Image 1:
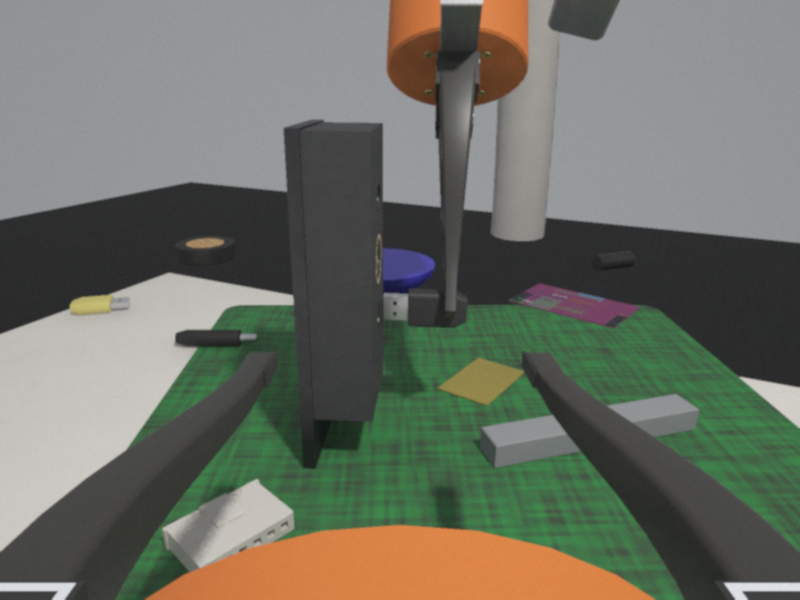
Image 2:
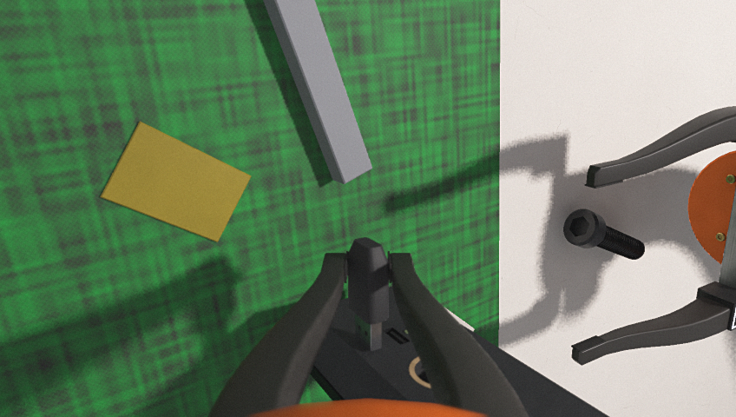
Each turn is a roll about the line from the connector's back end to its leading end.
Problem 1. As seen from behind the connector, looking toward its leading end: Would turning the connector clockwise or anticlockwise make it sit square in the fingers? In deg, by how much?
Clockwise, 31 degrees
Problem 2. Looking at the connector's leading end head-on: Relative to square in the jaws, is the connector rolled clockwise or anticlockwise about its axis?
Clockwise
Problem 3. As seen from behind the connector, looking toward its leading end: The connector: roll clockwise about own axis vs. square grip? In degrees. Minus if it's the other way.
-31
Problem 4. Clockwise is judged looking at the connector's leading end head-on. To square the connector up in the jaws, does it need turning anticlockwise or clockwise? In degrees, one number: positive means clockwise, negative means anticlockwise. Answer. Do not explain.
-31
